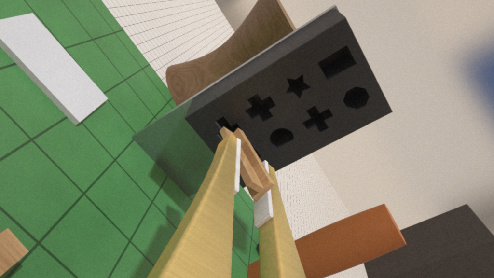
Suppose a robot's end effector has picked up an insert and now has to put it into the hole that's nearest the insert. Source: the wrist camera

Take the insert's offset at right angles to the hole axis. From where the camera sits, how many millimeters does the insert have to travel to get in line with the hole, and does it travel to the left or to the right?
1.9 mm, to the left
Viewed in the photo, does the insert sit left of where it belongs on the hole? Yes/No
No
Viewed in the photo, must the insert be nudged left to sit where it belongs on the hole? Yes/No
Yes
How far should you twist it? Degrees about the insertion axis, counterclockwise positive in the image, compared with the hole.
-13
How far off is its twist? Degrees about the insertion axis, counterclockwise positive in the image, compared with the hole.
+13
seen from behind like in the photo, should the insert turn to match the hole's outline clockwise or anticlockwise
clockwise
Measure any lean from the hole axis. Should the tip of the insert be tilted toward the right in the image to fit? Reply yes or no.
yes
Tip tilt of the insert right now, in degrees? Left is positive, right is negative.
+20°
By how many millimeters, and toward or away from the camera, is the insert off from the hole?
2.0 mm toward the camera.
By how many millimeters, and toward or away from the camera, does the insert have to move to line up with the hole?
2.0 mm away from the camera.
